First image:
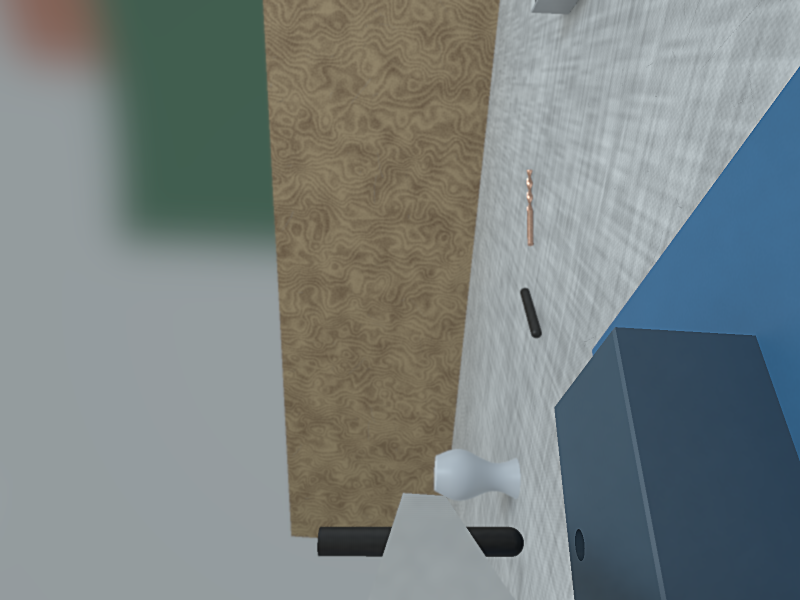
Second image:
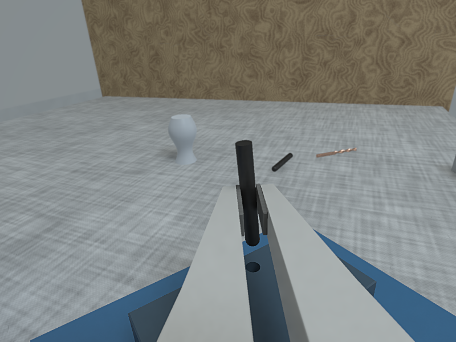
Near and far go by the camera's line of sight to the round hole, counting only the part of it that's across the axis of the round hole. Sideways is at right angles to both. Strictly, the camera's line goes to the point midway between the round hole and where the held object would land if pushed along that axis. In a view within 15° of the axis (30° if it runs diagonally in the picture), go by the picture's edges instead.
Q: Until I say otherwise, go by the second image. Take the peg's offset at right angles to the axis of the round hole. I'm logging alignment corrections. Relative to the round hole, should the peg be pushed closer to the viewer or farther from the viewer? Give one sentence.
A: It should be pushed farther from the viewer.

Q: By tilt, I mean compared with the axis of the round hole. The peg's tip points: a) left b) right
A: b
